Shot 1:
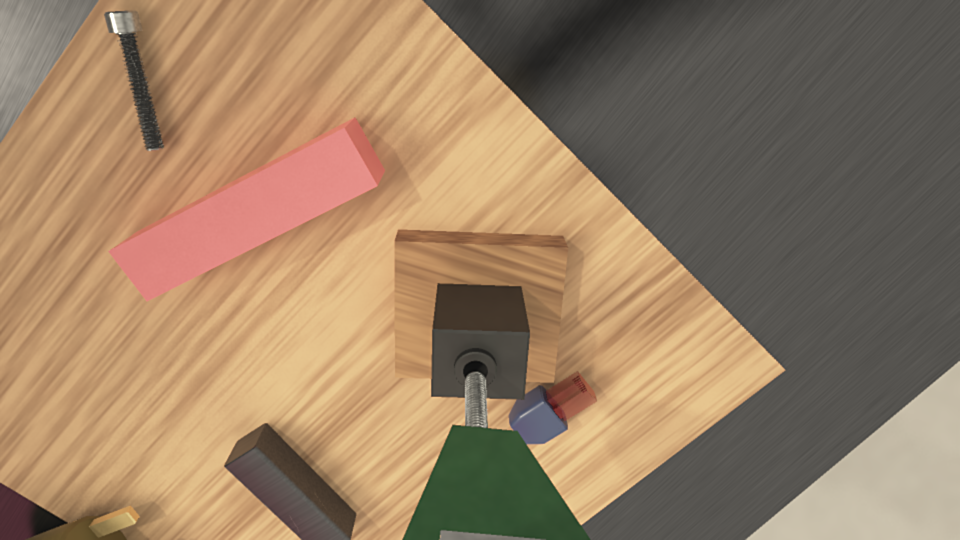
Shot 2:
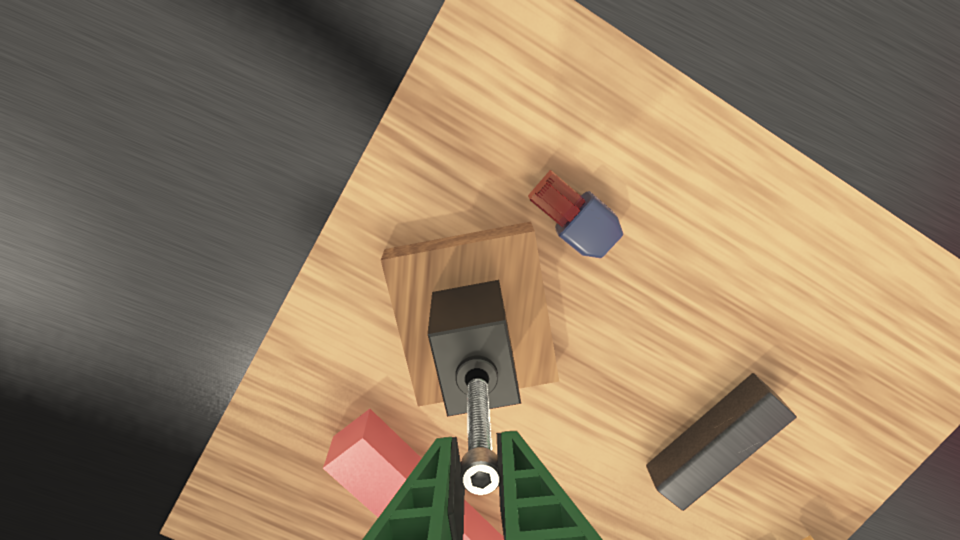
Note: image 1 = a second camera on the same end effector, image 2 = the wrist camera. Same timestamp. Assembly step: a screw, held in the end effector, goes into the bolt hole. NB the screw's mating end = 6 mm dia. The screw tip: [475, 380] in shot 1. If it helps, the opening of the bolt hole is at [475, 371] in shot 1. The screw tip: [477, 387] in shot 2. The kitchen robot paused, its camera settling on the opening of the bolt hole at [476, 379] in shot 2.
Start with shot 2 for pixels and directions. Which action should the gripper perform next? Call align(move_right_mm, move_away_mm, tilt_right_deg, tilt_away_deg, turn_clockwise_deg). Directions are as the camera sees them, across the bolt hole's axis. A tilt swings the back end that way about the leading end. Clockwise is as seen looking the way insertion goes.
align(-0.1, 0.0, 0, 0, 0)
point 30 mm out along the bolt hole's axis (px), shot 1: [476, 434]
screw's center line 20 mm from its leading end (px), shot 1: [476, 421]
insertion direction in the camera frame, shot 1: [-0.01, -0.38, 0.92]
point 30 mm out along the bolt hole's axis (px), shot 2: [479, 438]
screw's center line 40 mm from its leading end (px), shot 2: [480, 476]
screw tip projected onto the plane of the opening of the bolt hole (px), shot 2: [477, 379]
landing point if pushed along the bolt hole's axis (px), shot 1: [475, 371]
